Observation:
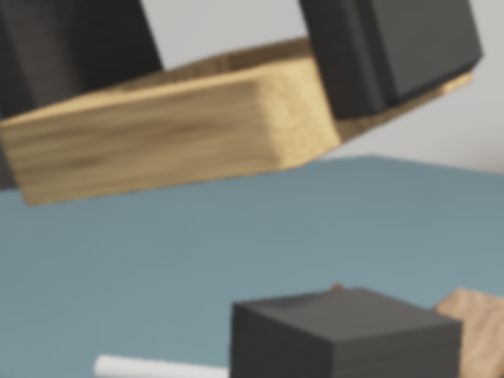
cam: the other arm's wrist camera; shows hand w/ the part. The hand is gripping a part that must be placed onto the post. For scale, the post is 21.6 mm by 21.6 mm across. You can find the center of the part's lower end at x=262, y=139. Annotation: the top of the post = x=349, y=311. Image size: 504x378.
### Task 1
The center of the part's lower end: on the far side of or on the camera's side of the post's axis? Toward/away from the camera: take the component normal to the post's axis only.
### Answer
Far side
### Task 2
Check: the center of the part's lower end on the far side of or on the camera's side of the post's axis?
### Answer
Far side
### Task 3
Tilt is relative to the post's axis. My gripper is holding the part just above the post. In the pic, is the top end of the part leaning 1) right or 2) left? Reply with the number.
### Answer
2
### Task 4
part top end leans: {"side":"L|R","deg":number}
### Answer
{"side":"L","deg":19.8}
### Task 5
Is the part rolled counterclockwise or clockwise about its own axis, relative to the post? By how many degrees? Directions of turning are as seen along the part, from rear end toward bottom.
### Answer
Counterclockwise, 16.7°
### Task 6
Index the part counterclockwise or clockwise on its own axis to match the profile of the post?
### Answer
Clockwise
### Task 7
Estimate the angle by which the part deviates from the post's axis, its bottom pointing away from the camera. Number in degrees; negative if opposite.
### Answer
2.5
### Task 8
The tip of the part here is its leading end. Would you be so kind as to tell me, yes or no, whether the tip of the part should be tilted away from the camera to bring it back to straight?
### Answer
No
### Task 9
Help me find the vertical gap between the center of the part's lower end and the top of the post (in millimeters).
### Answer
21 mm
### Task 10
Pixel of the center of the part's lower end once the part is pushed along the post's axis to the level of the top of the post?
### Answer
x=255, y=296
